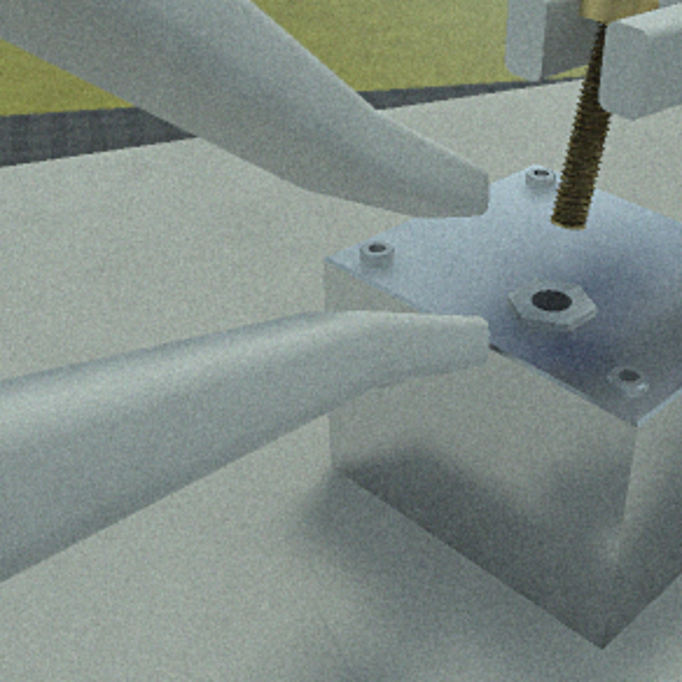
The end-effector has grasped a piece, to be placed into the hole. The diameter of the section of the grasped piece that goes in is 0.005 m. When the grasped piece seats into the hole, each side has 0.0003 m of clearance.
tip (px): x=567, y=225
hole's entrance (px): x=551, y=300
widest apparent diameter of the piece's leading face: 37 px
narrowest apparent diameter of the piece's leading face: 8 px
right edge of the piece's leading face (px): x=585, y=229
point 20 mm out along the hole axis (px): x=564, y=165
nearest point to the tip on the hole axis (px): x=558, y=225
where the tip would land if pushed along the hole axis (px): x=559, y=300
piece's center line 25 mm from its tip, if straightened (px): x=586, y=36
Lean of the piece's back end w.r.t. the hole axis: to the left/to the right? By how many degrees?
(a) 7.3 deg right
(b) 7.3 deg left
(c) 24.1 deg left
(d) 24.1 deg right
a
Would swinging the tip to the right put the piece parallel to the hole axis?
yes
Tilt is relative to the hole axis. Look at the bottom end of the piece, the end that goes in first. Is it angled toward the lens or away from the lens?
toward
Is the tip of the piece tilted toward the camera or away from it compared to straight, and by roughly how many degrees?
Toward the camera, 14.2°
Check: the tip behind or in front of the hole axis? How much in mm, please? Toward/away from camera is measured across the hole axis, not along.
behind, 0.2 mm
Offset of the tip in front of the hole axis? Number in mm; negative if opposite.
-0.2
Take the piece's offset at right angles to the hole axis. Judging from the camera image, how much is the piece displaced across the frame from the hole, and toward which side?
1.1 mm toward the right
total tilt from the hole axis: 15.9 deg
